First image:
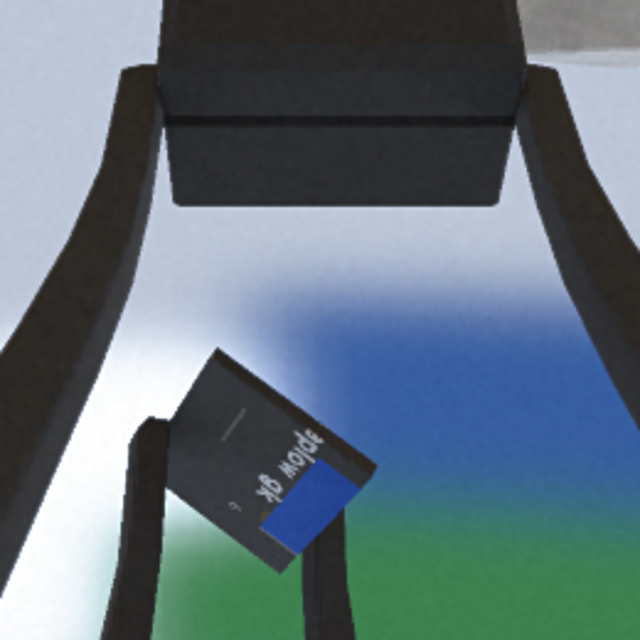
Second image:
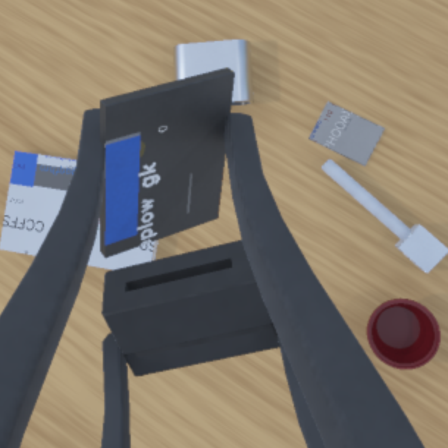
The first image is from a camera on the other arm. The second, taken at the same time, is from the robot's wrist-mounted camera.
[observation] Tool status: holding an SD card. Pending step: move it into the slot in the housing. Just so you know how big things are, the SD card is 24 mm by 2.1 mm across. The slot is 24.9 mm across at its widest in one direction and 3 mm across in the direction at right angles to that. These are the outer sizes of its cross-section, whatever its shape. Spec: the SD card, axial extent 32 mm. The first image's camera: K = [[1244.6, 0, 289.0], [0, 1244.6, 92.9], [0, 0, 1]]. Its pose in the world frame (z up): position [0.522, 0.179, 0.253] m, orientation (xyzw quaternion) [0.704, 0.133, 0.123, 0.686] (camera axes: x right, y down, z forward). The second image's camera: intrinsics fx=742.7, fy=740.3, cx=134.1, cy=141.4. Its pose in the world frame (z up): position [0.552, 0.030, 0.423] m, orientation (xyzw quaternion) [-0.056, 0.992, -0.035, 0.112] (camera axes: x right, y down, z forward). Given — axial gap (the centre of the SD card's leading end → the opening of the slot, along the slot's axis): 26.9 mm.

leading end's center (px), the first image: (293, 410)
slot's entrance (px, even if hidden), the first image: (334, 158)
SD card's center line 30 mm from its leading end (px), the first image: (217, 509)
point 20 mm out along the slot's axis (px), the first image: (330, 259)
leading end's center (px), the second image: (160, 235)
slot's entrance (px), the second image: (177, 275)
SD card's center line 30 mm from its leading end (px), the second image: (169, 95)
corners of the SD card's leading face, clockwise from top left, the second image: (100, 252), (212, 212), (218, 219), (105, 259)
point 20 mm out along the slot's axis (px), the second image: (149, 209)
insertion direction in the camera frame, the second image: [0.33, 0.78, 0.53]
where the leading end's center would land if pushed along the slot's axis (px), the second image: (201, 330)
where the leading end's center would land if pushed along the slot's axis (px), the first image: (294, 287)

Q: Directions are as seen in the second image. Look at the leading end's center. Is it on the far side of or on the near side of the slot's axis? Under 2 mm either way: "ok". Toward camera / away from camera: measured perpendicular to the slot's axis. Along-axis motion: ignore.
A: near side

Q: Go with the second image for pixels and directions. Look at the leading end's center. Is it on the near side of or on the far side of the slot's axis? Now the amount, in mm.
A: near side, 17.7 mm

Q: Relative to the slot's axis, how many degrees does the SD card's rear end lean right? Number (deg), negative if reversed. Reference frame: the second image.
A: +20

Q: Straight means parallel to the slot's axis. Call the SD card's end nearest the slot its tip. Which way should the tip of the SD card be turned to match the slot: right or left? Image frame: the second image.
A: Right

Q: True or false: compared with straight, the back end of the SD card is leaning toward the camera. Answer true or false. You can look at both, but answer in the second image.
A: true

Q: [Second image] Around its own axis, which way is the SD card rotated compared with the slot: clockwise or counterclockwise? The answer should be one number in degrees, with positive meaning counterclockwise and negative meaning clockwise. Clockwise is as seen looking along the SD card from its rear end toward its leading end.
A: +30

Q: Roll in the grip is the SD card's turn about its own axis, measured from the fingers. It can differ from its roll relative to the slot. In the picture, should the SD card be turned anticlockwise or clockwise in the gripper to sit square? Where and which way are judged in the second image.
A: clockwise

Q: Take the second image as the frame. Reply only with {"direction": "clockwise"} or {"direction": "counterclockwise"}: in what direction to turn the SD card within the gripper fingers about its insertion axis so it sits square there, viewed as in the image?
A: {"direction": "clockwise"}
